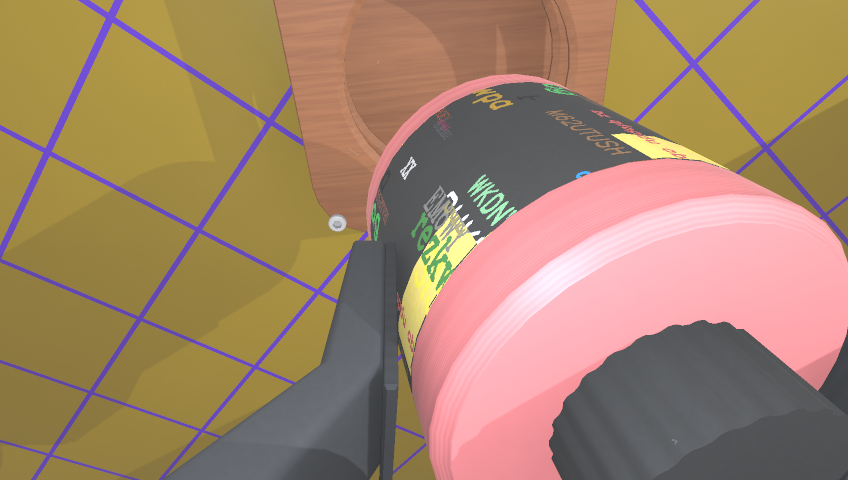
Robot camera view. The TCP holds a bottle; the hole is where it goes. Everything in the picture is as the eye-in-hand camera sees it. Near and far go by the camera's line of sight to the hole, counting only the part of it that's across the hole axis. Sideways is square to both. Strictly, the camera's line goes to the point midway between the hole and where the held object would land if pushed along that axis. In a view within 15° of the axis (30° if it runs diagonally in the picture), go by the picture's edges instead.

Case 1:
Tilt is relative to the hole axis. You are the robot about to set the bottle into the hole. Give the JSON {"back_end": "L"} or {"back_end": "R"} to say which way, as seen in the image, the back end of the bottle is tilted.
{"back_end": "R"}
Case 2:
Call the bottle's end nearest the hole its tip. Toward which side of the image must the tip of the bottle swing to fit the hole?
Right
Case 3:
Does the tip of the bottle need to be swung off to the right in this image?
Yes.
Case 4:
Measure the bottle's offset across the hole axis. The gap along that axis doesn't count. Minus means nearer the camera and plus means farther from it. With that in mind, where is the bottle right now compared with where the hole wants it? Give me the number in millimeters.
+13.8 mm
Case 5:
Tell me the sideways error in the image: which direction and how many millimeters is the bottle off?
Left, 7.6 mm
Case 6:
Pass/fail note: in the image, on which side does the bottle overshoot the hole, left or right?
Left
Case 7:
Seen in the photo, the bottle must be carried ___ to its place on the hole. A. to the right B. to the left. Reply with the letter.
A
